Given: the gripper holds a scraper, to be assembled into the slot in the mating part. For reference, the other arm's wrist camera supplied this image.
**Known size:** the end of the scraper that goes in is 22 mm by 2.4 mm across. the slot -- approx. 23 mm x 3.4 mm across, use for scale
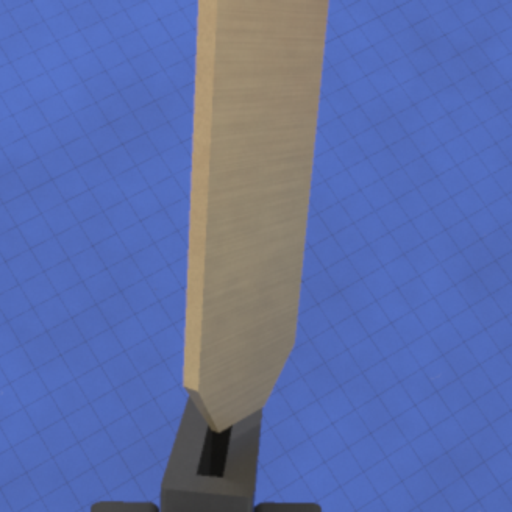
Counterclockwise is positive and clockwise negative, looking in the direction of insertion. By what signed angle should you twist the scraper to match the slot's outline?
+31.3°

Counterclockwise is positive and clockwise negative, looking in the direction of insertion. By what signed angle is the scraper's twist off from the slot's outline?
-31.3°

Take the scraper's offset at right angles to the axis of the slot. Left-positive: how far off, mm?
-2.6 mm
